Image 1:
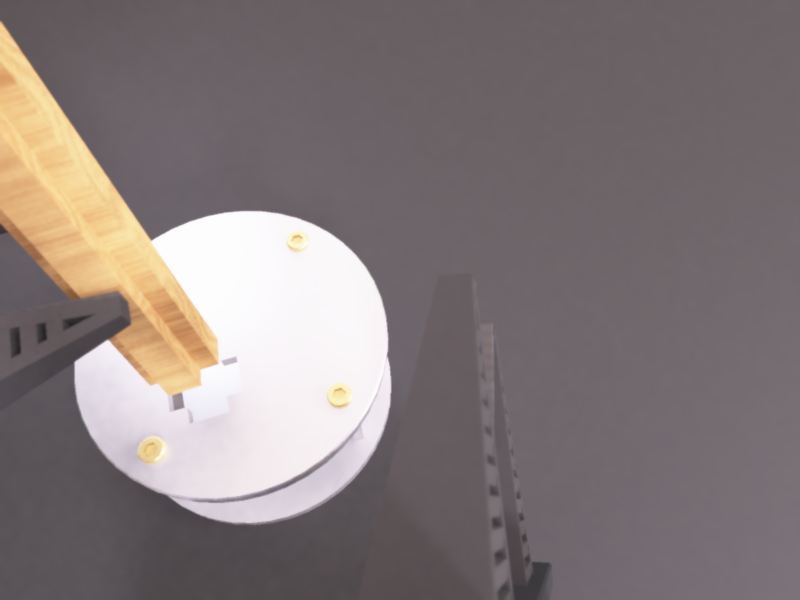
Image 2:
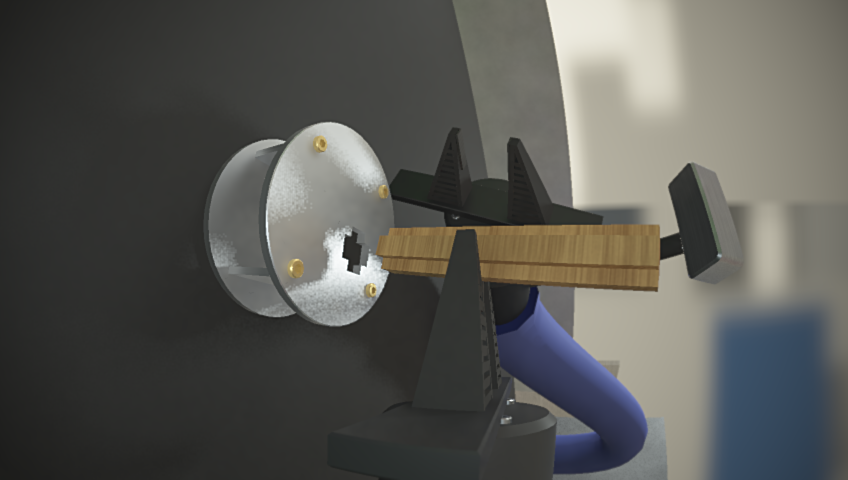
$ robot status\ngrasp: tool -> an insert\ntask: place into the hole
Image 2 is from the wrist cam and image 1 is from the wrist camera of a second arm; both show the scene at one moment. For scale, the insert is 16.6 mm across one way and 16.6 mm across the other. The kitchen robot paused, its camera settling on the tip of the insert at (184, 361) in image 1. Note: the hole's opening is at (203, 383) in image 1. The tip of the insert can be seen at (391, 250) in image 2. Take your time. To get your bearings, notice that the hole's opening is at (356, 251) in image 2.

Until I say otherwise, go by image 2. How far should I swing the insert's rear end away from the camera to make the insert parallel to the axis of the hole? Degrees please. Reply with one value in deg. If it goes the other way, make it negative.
15
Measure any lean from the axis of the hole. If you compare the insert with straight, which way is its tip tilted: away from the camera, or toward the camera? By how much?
Away from the camera, 15 degrees
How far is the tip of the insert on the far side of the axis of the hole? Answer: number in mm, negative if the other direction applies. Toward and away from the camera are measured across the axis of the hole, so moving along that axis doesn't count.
0.9
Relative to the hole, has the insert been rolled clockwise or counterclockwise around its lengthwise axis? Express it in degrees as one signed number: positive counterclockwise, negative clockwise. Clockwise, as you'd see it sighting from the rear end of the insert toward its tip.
-2
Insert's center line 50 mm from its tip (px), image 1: (59, 204)
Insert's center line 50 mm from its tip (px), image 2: (505, 254)
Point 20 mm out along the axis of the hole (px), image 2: (397, 250)
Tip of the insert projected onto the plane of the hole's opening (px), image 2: (357, 251)
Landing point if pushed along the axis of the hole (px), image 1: (205, 386)
